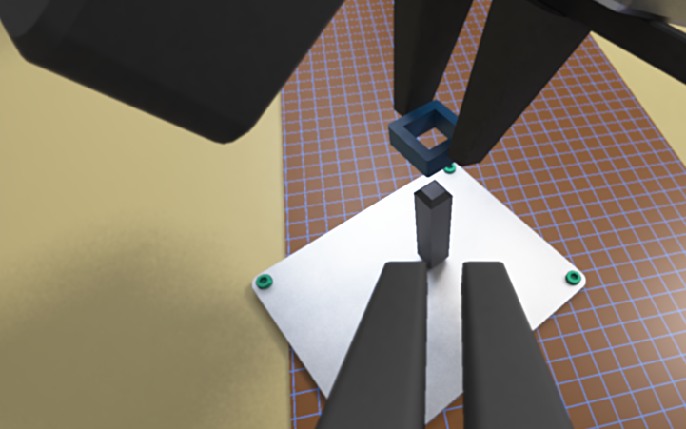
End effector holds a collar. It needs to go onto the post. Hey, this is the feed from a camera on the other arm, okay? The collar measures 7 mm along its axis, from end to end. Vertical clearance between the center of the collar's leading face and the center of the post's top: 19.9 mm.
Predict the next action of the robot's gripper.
It's lined up and straight, so guide it straight on.
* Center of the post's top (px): (433, 190)
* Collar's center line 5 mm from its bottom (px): (432, 134)
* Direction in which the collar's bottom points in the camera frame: [-0.03, 0.53, 0.85]
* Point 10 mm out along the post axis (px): (433, 170)
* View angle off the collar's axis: 46°
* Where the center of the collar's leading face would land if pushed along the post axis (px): (432, 188)
